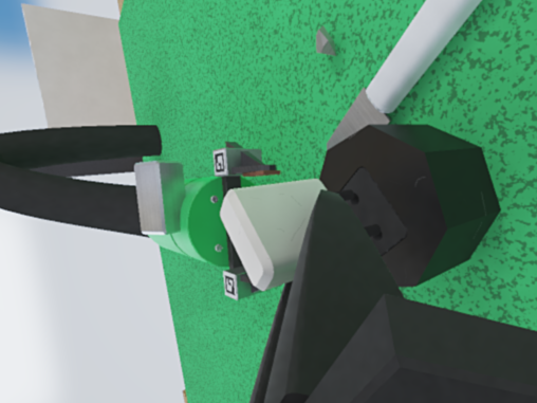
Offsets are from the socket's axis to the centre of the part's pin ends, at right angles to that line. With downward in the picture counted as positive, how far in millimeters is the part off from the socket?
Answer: -2 mm
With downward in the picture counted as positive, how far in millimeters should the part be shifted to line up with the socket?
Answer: +2 mm
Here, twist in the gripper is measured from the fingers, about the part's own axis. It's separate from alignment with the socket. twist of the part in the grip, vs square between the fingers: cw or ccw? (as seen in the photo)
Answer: cw
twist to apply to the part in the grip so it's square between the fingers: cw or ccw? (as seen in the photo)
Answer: ccw
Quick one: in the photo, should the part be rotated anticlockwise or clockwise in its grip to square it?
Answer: It should be rotated anticlockwise in its grip.
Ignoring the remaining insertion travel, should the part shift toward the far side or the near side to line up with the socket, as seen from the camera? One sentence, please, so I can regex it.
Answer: It should shift toward the far side.
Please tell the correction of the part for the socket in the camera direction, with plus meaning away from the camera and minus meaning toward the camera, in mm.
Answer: +6 mm
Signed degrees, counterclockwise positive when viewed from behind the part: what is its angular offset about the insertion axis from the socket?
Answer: +5
